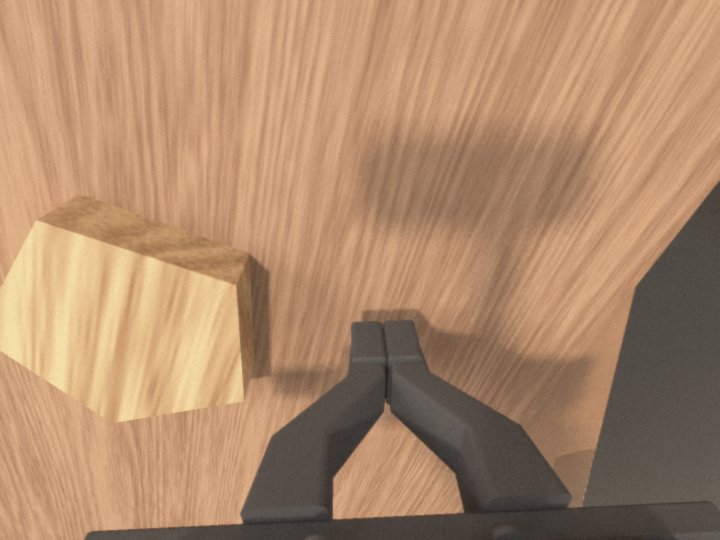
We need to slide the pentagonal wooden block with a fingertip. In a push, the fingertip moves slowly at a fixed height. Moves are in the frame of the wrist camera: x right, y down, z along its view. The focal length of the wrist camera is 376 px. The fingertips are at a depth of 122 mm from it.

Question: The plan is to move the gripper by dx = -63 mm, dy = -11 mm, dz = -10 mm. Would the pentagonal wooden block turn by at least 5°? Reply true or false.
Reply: true
